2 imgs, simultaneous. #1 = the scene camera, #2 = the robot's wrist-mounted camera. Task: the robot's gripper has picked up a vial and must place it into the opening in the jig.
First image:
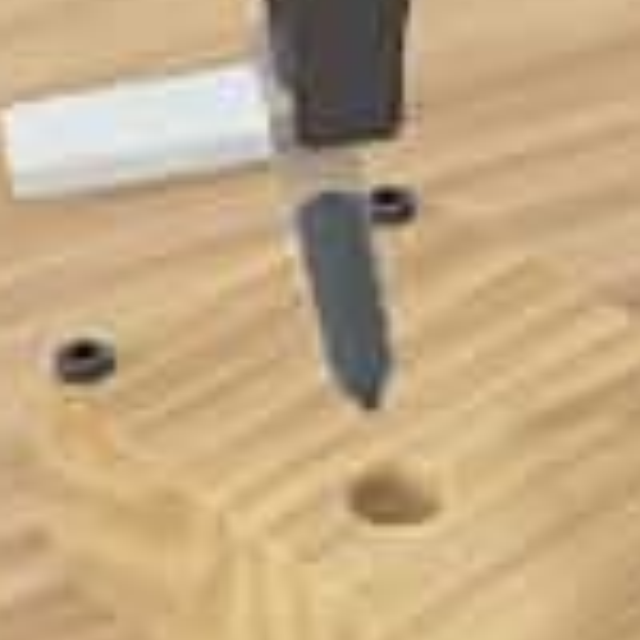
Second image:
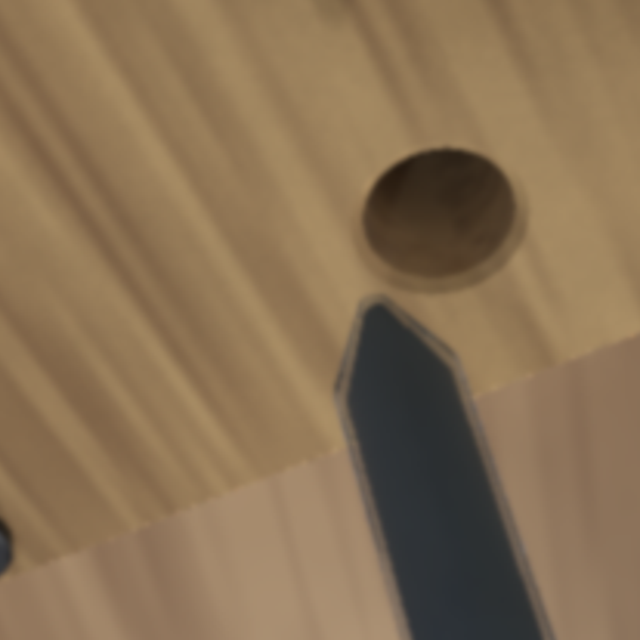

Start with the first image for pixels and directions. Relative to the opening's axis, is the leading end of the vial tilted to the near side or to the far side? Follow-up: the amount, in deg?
far side, 9 degrees

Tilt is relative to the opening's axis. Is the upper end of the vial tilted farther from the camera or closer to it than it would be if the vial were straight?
closer

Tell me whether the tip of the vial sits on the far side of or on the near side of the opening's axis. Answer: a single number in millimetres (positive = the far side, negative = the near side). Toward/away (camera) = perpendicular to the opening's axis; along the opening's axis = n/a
5
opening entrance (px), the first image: (397, 492)
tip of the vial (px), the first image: (371, 412)
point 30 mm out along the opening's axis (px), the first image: (377, 254)
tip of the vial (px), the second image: (373, 304)
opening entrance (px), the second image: (439, 221)
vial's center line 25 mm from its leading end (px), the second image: (467, 609)
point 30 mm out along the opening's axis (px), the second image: (492, 530)
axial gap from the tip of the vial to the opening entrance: 8 mm
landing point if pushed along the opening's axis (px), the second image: (365, 238)
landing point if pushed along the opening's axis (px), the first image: (376, 468)

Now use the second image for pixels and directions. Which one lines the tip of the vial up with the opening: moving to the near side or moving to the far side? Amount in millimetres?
0 mm

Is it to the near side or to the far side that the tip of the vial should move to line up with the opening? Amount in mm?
0 mm
